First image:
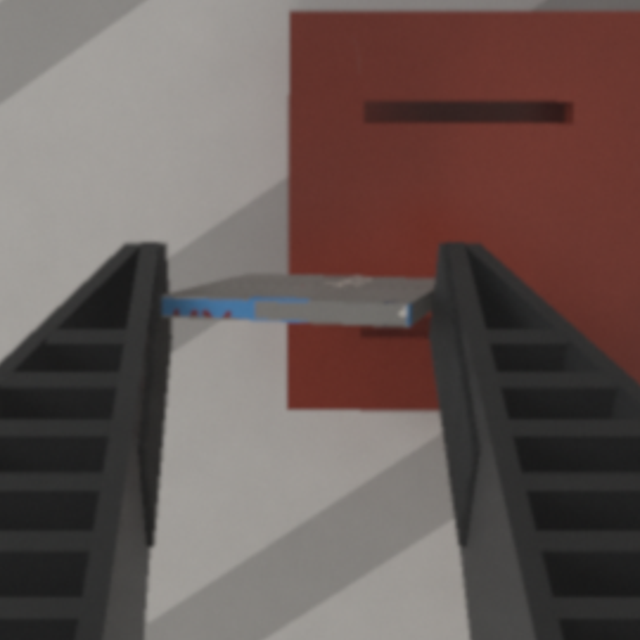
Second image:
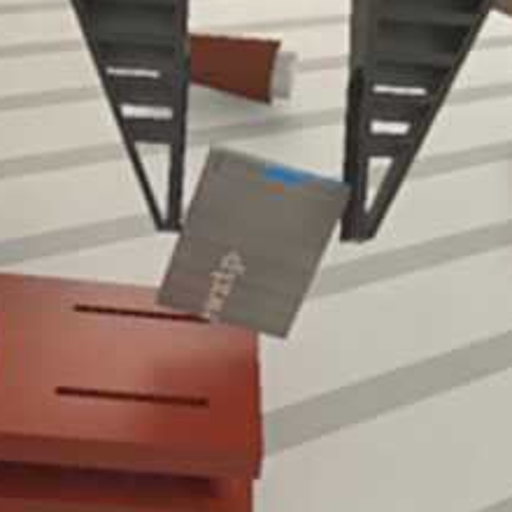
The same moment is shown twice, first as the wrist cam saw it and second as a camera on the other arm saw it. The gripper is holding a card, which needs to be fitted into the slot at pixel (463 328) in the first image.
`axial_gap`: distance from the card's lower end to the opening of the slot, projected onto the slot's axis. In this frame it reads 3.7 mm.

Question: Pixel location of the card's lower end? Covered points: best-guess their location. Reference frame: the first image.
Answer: (348,285)

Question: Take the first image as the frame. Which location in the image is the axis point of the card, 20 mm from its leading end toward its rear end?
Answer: (309,299)

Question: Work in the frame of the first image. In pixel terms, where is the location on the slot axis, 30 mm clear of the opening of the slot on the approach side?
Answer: (494,383)

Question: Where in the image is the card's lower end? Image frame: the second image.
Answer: (221,320)

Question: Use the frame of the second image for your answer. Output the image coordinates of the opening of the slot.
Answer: (142,314)

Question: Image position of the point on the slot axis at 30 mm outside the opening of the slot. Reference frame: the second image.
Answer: (155,161)

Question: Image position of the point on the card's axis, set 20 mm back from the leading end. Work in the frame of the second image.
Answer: (258,227)

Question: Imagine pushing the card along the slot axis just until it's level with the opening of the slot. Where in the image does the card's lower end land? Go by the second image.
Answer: (218,337)

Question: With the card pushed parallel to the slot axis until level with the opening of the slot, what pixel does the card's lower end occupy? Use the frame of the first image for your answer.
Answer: (347,280)

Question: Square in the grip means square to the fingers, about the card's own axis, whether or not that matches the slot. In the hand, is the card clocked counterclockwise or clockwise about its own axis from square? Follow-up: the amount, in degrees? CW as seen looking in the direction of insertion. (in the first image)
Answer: 1° clockwise

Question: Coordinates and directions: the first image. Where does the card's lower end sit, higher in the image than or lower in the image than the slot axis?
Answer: higher

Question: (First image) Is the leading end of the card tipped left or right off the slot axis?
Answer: right

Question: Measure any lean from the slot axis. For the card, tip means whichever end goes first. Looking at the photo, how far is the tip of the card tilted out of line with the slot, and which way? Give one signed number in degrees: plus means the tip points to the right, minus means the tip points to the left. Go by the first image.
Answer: 12°

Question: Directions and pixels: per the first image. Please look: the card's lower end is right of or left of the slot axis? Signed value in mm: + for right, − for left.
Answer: -13.9

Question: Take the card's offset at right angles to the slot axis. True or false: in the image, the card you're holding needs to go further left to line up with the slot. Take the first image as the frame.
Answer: False

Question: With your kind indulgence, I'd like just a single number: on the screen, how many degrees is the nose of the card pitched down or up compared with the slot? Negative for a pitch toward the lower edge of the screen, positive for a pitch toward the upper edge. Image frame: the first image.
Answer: -4°

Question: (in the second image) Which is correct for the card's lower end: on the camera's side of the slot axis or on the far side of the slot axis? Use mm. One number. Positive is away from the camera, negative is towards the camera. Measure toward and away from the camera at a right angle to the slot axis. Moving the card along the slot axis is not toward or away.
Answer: -5.3
